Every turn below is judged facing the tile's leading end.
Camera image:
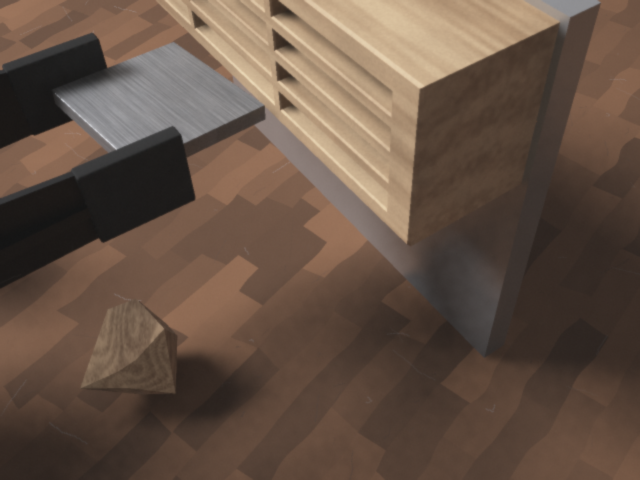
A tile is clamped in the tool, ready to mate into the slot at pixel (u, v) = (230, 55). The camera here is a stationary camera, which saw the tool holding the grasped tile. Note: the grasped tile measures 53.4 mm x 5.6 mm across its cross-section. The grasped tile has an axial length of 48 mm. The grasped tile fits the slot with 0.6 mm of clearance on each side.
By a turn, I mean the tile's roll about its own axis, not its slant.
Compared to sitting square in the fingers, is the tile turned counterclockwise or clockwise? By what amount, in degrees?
Clockwise, 2°
